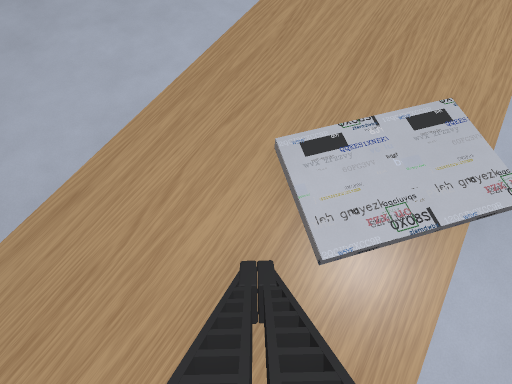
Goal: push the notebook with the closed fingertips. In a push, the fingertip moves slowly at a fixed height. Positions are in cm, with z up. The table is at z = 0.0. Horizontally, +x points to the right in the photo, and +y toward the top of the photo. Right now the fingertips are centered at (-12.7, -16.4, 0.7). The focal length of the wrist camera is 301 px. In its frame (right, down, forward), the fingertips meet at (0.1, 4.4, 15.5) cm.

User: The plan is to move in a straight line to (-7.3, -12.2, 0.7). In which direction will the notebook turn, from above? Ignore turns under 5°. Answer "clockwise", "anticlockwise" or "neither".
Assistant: neither

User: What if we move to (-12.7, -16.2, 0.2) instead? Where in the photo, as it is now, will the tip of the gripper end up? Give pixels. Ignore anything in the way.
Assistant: (257, 275)

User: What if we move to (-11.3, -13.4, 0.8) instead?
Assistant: (282, 221)

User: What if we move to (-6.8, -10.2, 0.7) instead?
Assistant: (353, 173)

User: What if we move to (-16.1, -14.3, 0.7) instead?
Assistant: (194, 238)

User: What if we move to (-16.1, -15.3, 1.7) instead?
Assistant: (189, 250)
